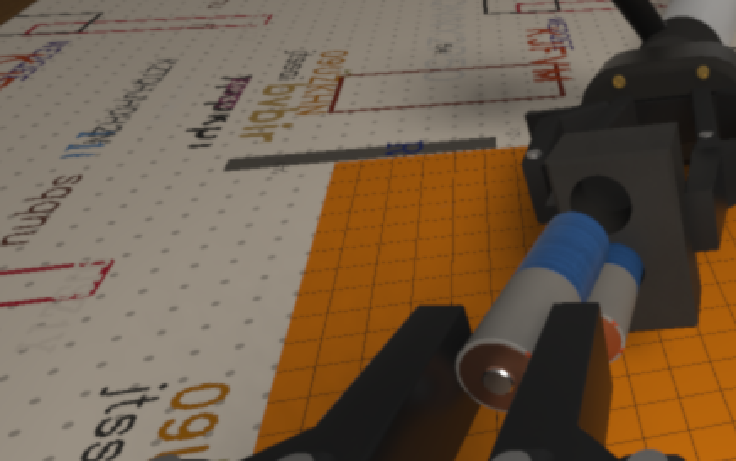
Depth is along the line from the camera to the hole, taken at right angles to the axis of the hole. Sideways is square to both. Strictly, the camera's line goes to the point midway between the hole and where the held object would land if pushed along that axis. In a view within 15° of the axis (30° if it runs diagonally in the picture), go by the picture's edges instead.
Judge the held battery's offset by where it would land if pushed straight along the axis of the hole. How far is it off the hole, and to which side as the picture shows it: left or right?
1.5 mm to the left
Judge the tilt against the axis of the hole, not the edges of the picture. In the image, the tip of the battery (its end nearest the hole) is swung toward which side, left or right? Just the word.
right
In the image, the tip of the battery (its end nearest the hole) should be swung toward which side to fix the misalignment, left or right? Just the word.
left
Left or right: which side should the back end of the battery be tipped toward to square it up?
Right
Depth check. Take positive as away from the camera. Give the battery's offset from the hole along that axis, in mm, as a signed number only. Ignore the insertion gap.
-1.3
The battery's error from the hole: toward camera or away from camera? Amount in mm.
Toward camera, 1.3 mm.
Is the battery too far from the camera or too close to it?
Too close to the camera, by 1.3 mm.
